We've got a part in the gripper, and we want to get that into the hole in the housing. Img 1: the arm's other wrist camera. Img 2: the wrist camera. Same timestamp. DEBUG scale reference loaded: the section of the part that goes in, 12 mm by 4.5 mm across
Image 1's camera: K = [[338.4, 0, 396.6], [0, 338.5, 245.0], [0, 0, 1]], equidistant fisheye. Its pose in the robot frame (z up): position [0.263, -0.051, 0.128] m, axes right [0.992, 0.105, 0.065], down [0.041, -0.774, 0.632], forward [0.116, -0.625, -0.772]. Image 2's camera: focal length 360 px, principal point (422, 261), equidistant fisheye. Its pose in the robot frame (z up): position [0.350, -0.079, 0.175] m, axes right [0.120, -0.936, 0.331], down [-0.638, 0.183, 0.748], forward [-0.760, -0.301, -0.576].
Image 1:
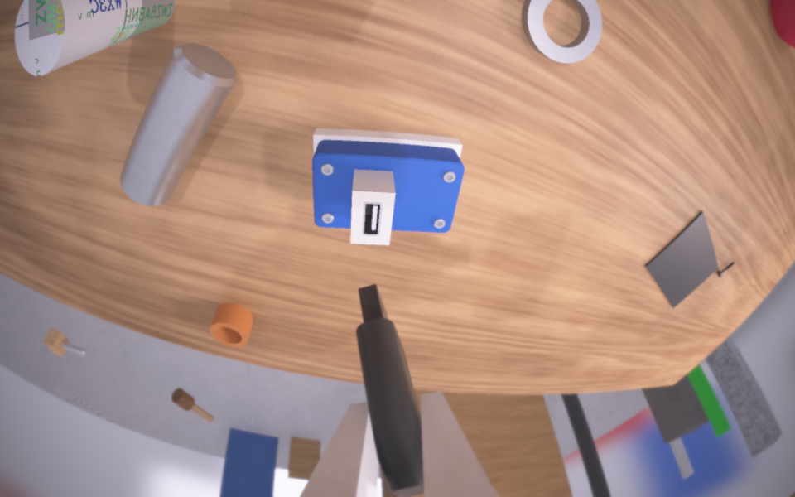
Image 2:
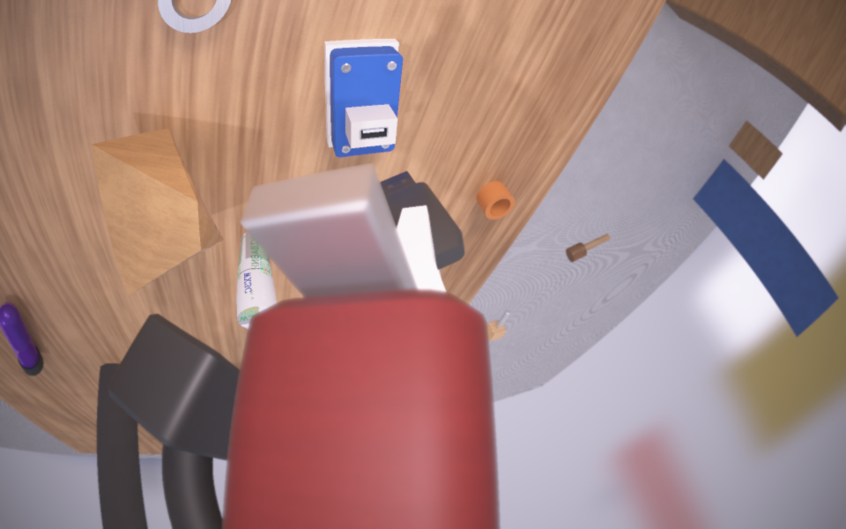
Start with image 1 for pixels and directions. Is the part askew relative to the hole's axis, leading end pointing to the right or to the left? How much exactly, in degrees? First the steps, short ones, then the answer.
Leading end at (373, 300)
30 mm back along its center line: (397, 414)
If it were straight, that would be at (376, 415)
The difference has a component of 20.9 px to the right
At about 5.18 px/mm, that's 20.9 / 5.18 = 4.0 mm
Its back end leans asin(4.0 / 30) = 8° that way, so its leading end points to the left
Answer: left, 8°
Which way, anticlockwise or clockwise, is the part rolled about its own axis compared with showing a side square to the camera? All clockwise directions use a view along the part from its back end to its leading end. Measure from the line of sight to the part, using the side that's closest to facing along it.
anticlockwise
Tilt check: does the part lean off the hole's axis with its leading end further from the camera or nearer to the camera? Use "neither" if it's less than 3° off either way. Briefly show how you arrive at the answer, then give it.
Leading end at (373, 300)
30 mm back along its center line: (397, 414)
If it were straight, that would be at (376, 415)
The difference has a component of 1.1 px further from the camera
At about 1.87 px/mm, that's 1.1 / 1.87 = 0.6 mm
Its back end leans asin(0.6 / 30) = 1° that way, so its leading end points nearer to the camera
Answer: neither
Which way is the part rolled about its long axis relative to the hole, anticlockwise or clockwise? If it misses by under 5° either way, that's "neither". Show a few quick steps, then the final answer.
Across its leading end, its midline runs from (364, 303) to (381, 298)
Matched to the hole, that would run from (363, 301) to (382, 300)
So it's rolled about 18° anticlockwise
Answer: anticlockwise
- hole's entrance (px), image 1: (371, 219)
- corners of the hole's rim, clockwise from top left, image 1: (365, 203), (380, 204), (377, 234), (363, 234)
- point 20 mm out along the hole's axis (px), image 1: (372, 260)
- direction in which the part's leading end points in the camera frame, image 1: [-0.20, -0.64, 0.74]
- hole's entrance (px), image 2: (373, 133)
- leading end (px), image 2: (394, 180)
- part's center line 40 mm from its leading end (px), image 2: (434, 247)
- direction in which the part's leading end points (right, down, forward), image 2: [-0.35, -0.65, 0.67]
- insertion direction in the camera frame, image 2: [-0.33, -0.75, 0.58]
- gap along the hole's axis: 36.2 mm
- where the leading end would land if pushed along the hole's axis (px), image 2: (372, 133)
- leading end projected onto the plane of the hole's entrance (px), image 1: (371, 217)
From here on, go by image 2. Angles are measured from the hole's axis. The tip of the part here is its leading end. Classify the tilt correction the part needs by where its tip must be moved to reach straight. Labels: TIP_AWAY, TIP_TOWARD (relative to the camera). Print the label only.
TIP_TOWARD
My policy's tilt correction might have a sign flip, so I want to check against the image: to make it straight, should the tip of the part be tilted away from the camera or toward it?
The tip should be tilted toward the camera.
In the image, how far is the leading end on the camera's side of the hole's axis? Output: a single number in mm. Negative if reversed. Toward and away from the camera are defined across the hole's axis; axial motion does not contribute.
0.3
